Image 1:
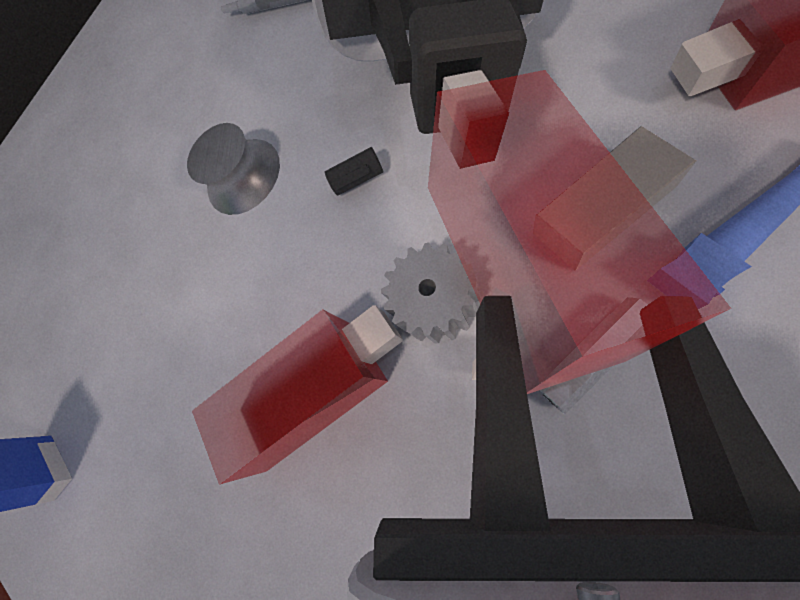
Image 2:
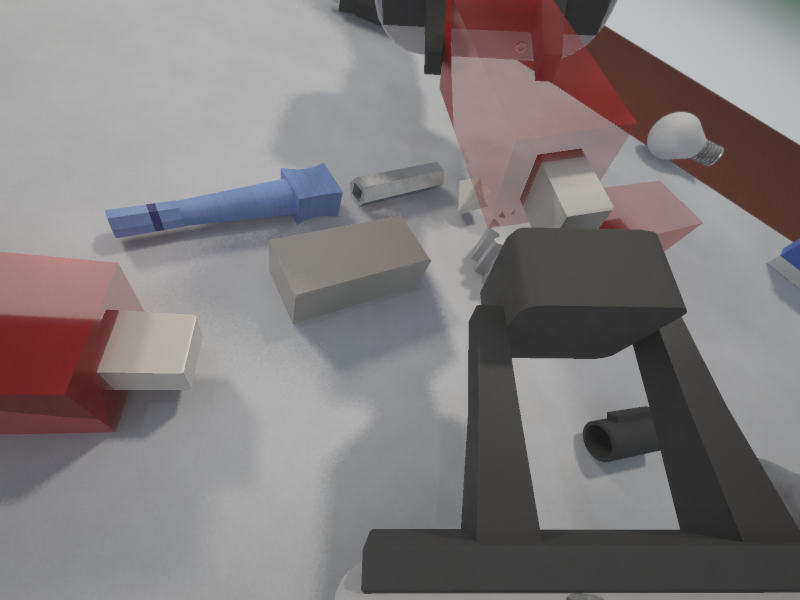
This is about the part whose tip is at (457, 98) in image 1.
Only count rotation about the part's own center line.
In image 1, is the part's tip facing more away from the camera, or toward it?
away
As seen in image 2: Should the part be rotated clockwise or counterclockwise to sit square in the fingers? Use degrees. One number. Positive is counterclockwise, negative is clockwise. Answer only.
+0.1
